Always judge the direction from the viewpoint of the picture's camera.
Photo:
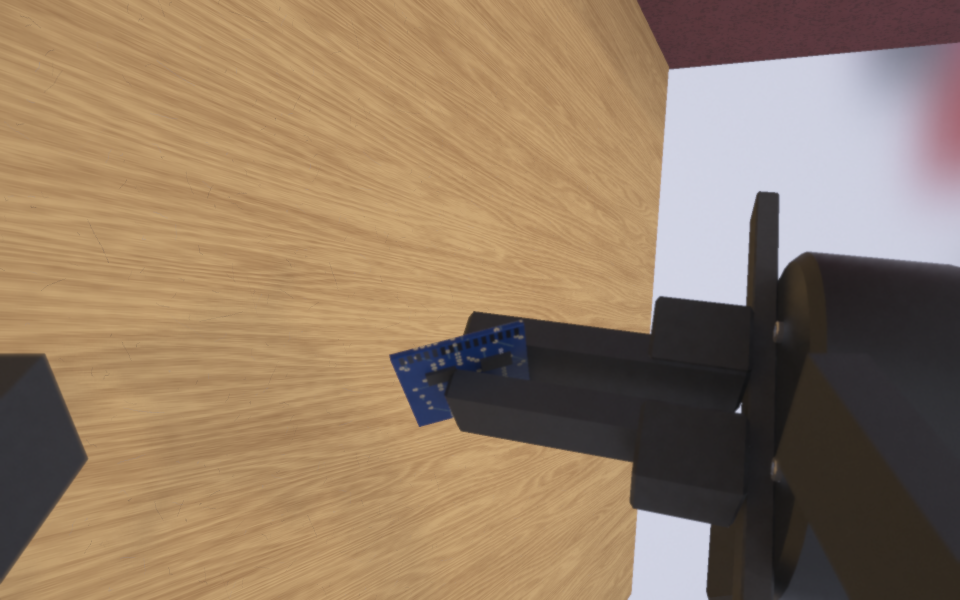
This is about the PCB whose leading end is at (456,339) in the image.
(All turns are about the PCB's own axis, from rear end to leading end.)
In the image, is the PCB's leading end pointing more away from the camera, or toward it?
toward
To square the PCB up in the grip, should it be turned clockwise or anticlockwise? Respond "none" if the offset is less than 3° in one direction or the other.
clockwise
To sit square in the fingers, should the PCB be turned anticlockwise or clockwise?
clockwise
